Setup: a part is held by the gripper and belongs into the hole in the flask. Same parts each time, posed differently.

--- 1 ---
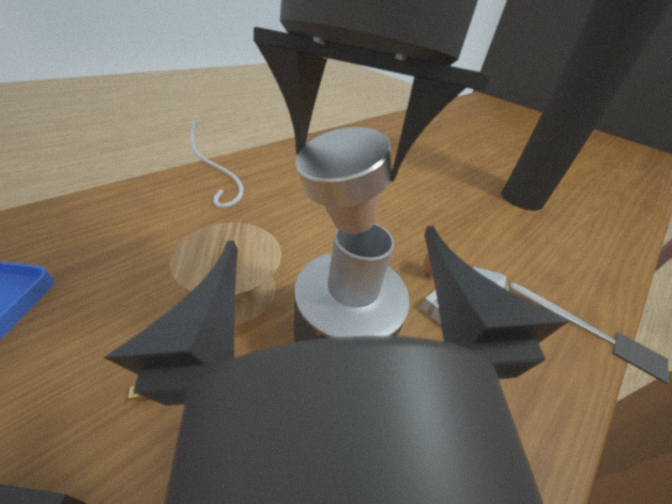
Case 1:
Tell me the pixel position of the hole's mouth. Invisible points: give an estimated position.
[364, 238]
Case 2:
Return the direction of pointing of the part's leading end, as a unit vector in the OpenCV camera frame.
[0.19, 0.66, 0.73]
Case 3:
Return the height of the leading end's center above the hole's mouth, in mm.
12.8

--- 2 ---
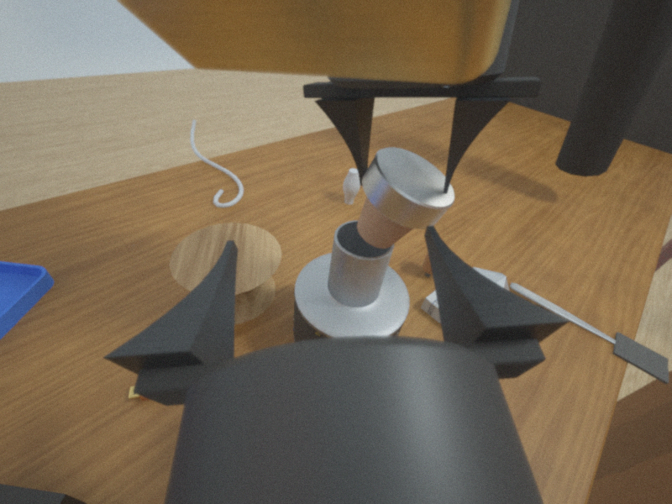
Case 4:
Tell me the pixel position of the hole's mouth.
[364, 238]
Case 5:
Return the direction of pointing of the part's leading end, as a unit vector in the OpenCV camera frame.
[-0.38, 0.61, 0.70]
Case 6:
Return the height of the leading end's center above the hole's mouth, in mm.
3.8

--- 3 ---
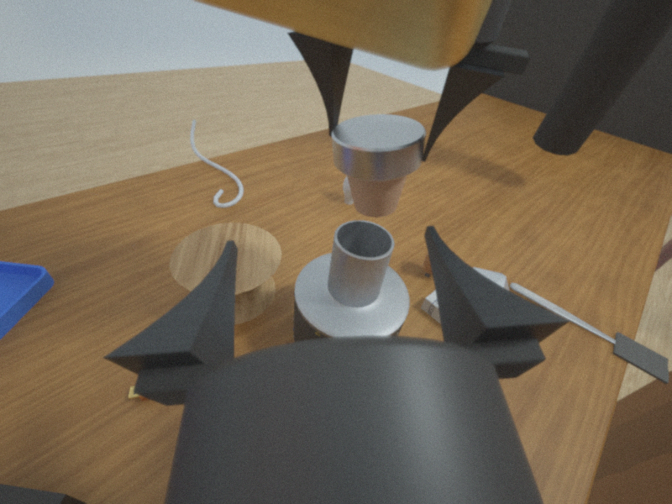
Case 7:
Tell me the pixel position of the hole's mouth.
[364, 238]
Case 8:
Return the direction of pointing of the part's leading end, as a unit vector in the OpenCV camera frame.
[0.06, 0.74, 0.67]
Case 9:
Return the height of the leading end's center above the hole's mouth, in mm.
18.6

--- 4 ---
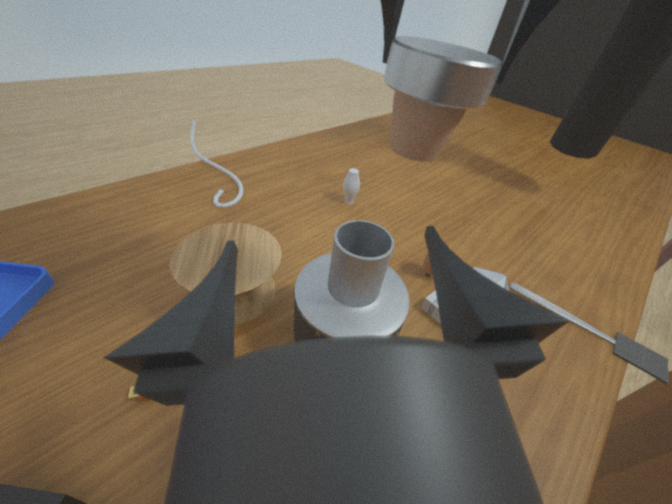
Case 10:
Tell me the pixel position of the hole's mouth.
[364, 238]
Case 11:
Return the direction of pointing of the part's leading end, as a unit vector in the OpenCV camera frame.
[-0.15, 0.73, 0.67]
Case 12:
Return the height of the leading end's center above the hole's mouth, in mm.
55.6
